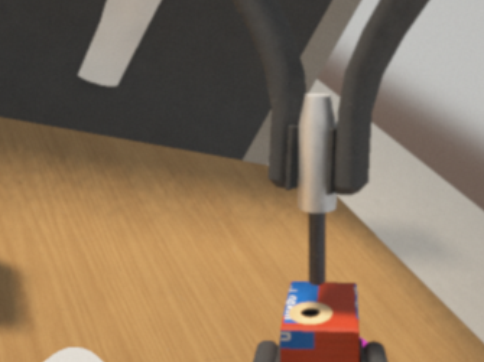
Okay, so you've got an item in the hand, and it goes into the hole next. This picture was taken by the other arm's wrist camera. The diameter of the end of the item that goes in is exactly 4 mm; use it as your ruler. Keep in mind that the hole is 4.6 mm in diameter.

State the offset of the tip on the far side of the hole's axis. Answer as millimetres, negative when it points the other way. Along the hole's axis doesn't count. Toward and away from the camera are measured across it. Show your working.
Tip at [316, 283], hole at [310, 312]
Gap along the axis ≈ 6.2 mm
Pushed straight in, it lands at [316, 309]
Its miss has a component of 3.8 px farther from the camera
Scale that way ≈ 2.15 px/mm
Offset = 3.8 / 2.15 = 1.8 mm
Answer: 1.8
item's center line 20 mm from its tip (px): [317, 198]
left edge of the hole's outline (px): [300, 312]
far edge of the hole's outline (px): [310, 307]
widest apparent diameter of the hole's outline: 20 px
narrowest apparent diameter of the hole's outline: 10 px
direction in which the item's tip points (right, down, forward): [-0.01, 1.00, 0.07]
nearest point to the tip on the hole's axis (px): [310, 286]
